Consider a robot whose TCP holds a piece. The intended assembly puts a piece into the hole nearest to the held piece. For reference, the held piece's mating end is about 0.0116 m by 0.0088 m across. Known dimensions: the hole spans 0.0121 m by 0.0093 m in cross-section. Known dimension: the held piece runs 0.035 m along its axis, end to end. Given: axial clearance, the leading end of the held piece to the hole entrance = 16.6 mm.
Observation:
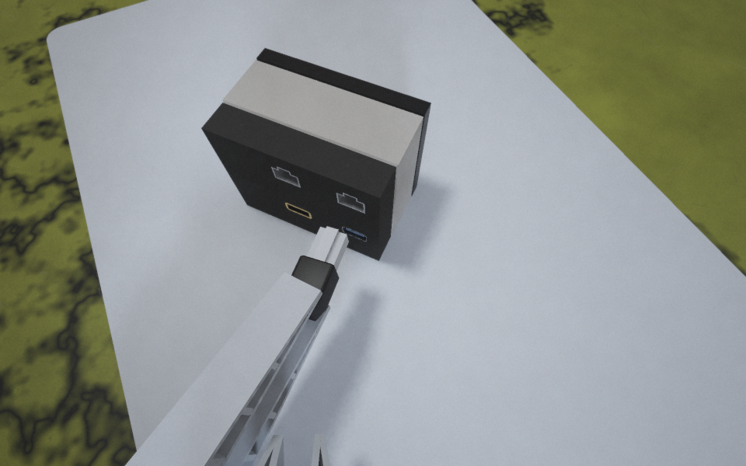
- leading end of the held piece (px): (334, 233)
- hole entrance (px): (350, 203)
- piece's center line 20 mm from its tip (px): (315, 277)
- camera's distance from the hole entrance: 16.8 cm
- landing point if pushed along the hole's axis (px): (352, 202)
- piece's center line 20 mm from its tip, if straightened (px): (311, 276)
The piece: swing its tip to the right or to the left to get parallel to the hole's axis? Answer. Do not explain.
right
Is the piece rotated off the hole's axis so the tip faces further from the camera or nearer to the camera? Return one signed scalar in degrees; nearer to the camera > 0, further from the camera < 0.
-2
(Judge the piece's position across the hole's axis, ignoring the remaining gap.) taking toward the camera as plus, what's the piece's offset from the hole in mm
+1.9 mm
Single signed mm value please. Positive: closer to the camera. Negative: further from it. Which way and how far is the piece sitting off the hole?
1.9
